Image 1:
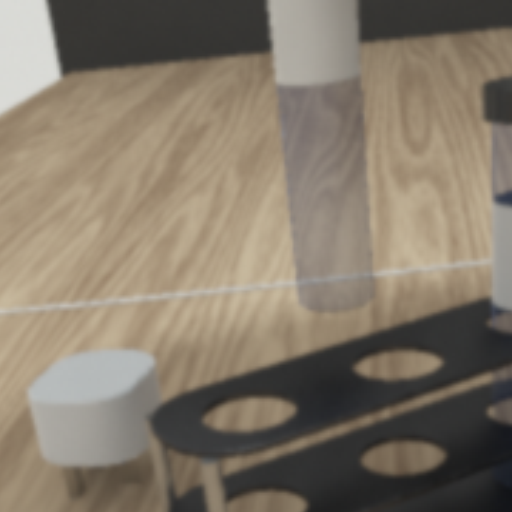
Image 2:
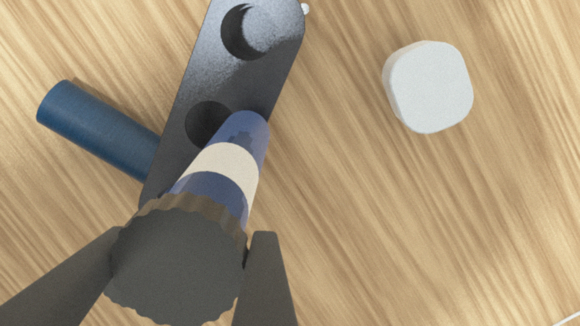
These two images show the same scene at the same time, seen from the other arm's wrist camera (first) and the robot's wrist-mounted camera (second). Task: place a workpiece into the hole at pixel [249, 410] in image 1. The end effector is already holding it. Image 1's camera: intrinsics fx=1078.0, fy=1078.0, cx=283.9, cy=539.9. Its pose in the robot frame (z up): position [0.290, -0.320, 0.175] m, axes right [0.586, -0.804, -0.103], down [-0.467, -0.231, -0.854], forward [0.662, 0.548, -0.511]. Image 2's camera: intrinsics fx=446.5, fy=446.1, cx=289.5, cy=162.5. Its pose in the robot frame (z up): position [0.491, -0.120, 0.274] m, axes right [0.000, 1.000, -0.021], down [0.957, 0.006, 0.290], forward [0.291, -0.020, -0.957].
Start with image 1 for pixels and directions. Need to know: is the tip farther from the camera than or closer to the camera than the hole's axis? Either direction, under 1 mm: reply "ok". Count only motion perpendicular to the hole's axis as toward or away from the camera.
Farther
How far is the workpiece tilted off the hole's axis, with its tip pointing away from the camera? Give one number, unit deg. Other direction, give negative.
0
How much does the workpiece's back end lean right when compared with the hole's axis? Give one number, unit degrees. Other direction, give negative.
0
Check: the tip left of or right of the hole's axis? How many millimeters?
27.6 mm right
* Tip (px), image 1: (336, 300)
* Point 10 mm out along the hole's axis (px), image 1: (244, 376)
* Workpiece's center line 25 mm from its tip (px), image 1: (329, 214)
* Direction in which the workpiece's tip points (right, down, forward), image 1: [0.10, 0.85, 0.51]
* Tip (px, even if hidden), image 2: (246, 133)
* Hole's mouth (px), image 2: (247, 32)
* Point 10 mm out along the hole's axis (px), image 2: (245, 32)
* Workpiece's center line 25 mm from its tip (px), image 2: (239, 147)
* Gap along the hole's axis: 15.9 mm
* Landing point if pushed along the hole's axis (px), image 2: (250, 126)
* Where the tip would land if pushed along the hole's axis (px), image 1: (340, 352)
